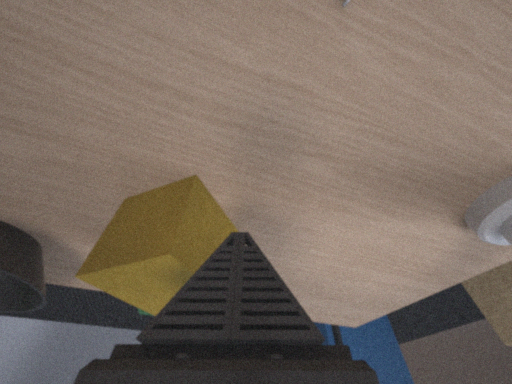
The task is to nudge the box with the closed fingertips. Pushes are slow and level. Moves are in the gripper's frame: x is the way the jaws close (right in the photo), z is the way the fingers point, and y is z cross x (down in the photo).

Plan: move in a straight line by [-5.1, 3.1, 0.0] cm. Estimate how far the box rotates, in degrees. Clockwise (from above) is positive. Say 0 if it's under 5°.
-16

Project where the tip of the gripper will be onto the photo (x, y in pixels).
[170, 261]

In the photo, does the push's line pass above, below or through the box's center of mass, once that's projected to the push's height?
Above it

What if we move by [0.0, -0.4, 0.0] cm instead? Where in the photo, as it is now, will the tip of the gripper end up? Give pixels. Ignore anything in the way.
[240, 232]

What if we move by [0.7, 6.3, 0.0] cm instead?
[252, 282]

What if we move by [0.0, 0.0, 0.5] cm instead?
[240, 229]

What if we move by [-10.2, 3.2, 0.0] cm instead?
[99, 262]

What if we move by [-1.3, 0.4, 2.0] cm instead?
[224, 215]

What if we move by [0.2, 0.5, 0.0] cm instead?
[243, 240]

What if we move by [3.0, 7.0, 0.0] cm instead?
[281, 286]
